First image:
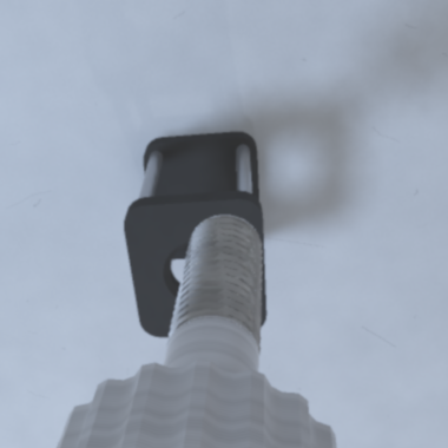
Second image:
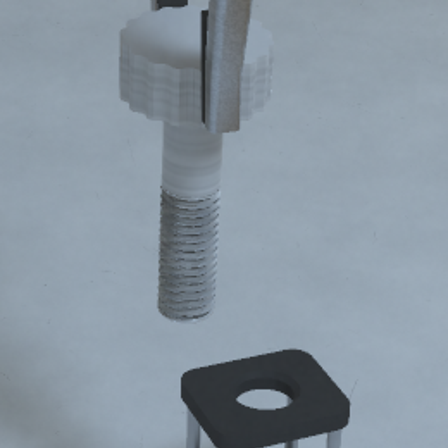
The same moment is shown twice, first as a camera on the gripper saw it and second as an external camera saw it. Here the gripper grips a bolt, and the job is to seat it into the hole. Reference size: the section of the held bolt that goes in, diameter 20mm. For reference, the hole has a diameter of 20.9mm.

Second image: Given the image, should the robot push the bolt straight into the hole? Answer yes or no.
No. Swing the bolt's back end 2° farther from the camera, pivoting on its tip. Move the bolt 28 mm right and 1 mm farther from the camera. Then push it straight in.
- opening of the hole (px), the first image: (200, 274)
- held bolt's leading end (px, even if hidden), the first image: (225, 247)
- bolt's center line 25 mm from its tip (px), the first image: (219, 296)
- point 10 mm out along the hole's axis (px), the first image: (199, 289)
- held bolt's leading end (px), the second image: (185, 308)
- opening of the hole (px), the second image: (265, 389)
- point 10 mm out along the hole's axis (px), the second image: (266, 365)
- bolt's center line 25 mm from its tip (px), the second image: (188, 245)
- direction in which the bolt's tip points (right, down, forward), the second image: [-0.08, 0.87, 0.49]
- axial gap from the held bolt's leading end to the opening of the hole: 33 mm
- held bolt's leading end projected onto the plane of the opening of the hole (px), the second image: (184, 389)
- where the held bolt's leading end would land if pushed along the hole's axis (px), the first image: (226, 197)
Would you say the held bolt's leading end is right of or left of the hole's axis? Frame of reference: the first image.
right
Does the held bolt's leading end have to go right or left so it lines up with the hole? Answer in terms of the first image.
left
